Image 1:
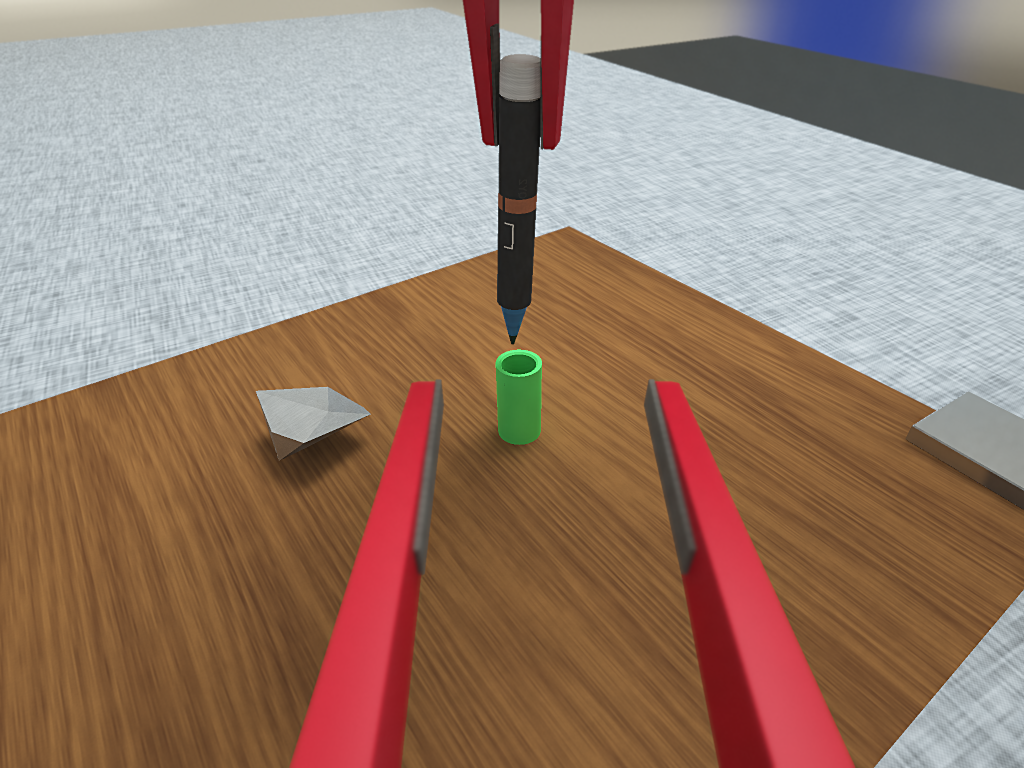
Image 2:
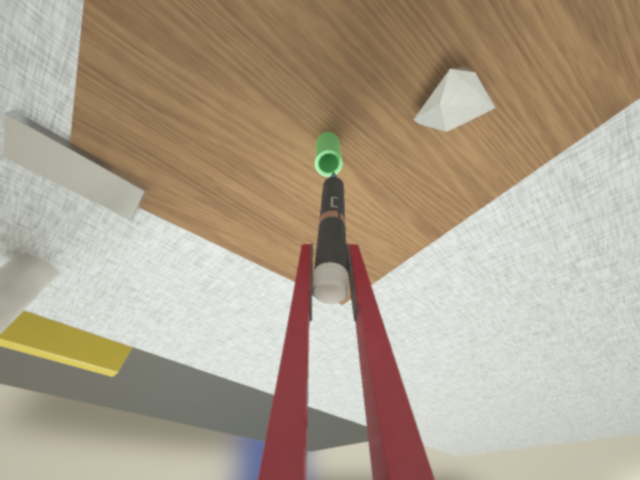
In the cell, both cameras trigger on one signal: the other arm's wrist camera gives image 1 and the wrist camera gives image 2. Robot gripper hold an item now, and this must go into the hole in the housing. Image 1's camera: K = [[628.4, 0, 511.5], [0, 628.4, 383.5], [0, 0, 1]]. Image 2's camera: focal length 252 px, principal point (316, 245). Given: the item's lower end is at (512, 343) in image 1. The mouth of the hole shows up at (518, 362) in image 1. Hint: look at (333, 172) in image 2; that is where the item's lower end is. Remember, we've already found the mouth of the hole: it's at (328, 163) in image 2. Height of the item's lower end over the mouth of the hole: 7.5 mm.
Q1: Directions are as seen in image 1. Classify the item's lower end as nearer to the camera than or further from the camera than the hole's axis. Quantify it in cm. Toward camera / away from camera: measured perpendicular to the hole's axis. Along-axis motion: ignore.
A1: further, 0.45 cm
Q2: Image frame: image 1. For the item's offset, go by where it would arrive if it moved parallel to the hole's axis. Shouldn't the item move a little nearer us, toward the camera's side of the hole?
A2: Yes
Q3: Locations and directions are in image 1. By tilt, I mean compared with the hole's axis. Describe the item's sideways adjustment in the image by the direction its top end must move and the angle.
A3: Left, 2°
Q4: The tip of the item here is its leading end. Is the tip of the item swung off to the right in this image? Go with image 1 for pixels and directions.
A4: No.
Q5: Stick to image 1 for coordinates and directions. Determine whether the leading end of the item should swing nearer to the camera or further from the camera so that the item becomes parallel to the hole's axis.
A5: nearer
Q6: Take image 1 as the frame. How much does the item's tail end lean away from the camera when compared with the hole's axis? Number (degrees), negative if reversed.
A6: -3
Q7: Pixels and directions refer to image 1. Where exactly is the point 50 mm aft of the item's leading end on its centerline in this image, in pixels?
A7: (516, 242)
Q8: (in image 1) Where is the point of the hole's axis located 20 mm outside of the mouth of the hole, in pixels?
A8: (518, 324)
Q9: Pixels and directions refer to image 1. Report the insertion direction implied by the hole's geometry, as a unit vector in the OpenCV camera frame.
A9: [0.02, 0.79, 0.61]
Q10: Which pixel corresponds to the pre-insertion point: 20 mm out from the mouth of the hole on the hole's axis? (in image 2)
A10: (329, 176)
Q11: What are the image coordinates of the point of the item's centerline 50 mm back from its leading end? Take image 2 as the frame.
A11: (332, 207)
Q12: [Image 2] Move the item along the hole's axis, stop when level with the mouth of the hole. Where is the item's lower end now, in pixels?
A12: (333, 168)
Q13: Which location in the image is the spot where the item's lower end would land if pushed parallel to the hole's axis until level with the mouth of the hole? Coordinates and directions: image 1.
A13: (512, 357)
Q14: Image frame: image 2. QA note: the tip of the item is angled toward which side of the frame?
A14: Right
